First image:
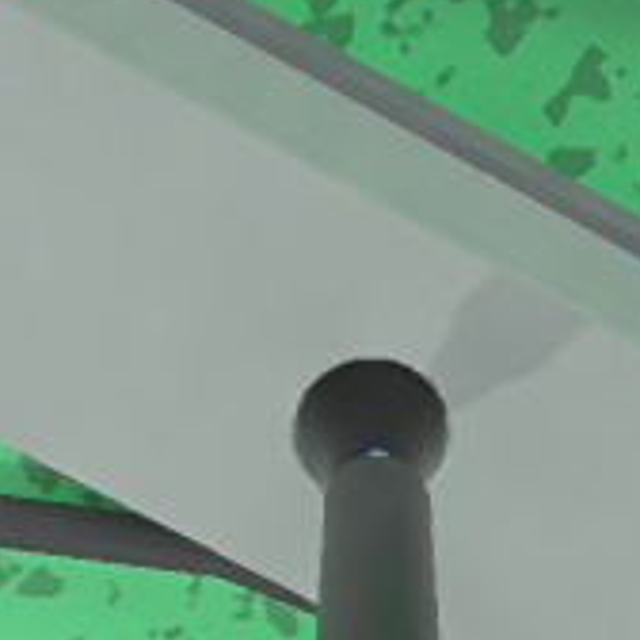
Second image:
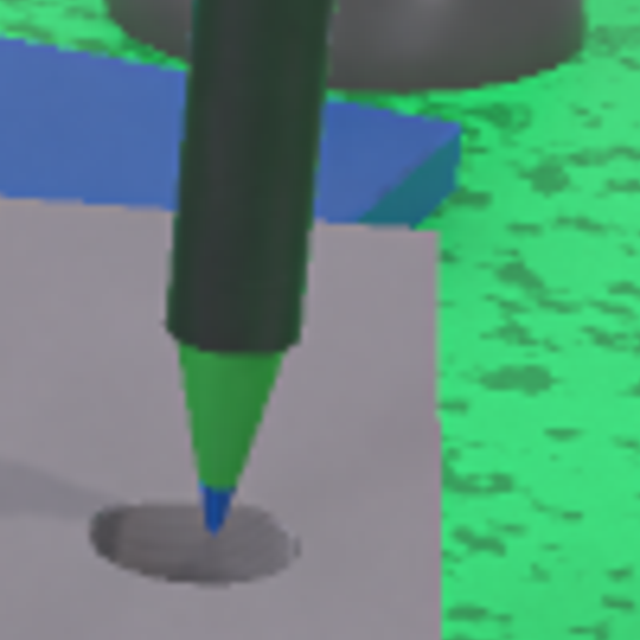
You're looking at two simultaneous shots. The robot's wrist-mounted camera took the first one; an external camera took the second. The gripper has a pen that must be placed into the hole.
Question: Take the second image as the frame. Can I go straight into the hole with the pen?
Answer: Yes. It's lined up and straight, so guide it straight in.
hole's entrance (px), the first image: (371, 433)
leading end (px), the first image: (377, 453)
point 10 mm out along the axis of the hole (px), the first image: (371, 473)
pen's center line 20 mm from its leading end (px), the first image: (377, 537)
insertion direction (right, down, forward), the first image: [0.01, -0.33, 0.94]
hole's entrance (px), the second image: (193, 538)
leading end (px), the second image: (213, 530)
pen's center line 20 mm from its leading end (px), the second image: (242, 224)
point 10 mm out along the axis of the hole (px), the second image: (207, 387)
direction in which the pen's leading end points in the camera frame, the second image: [-0.02, 0.90, 0.44]
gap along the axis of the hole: 0 mm
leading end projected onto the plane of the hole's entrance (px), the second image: (213, 532)
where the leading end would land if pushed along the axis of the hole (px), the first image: (377, 452)
